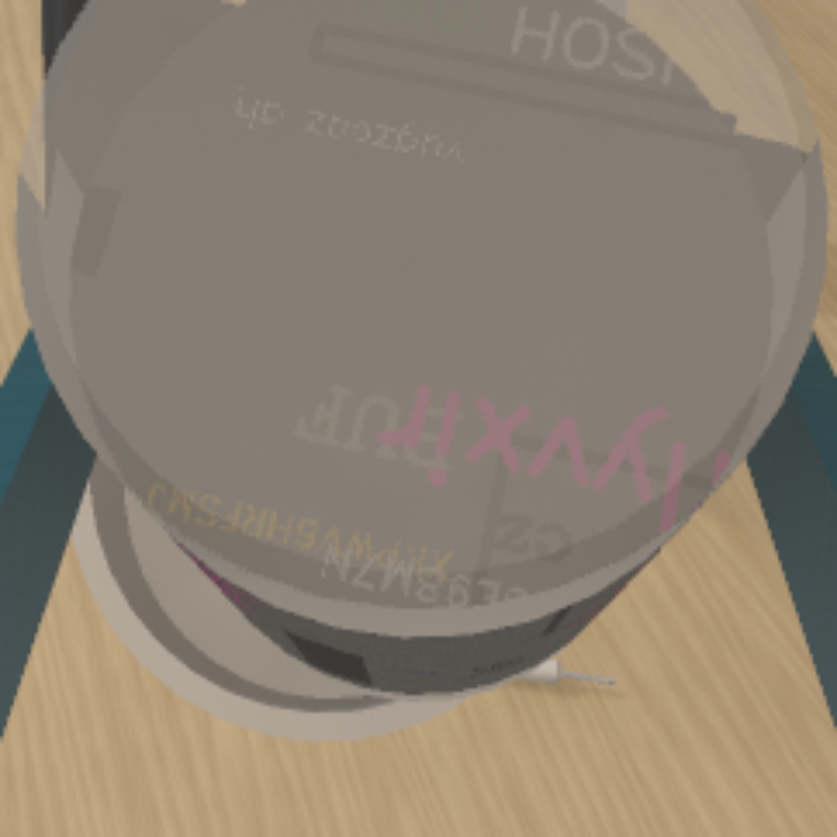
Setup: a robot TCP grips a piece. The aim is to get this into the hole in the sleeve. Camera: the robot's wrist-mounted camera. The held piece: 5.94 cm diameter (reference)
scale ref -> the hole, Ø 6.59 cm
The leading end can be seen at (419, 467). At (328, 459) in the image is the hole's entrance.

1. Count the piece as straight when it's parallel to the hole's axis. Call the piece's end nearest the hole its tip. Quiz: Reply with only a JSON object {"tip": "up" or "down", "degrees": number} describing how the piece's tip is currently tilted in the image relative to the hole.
{"tip": "down", "degrees": 5.9}
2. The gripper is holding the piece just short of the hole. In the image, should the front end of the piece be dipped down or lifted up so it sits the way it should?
up
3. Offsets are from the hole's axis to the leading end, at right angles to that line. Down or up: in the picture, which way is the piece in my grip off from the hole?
down
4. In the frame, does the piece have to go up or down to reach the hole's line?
It has to go up in the frame.
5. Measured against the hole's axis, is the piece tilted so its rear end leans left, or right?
Left
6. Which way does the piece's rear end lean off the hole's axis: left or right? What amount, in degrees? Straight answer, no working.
1.6° left
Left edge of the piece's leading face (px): (214, 468)
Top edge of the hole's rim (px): (330, 225)
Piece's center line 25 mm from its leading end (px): (419, 430)
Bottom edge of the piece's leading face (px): (421, 685)
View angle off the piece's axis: 10.1°
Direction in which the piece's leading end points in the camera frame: [0.02, 0.39, 0.92]
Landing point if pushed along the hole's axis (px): (418, 471)
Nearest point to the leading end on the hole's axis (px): (327, 455)
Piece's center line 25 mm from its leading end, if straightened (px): (425, 451)
